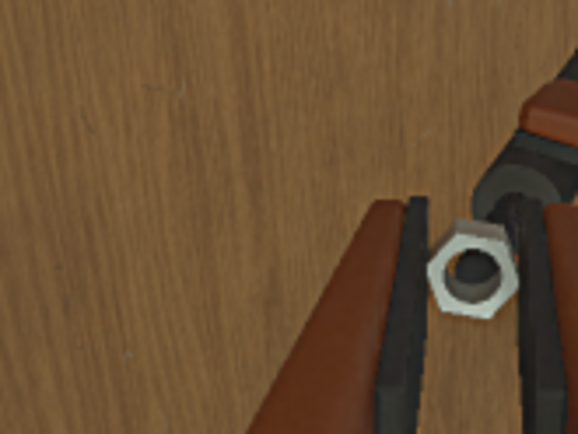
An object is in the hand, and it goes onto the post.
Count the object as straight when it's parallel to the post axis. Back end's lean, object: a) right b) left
a
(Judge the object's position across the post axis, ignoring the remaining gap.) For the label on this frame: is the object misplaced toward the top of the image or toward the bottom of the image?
Top
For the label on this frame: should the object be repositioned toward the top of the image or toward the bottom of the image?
Bottom
